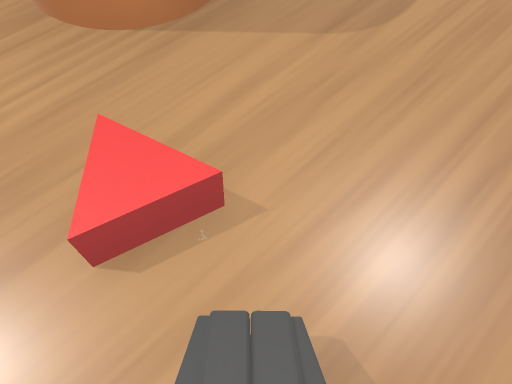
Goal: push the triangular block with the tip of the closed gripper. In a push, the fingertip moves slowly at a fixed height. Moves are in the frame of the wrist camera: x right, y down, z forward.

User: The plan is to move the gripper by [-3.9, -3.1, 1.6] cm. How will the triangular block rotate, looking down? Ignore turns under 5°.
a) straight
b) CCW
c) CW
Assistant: c
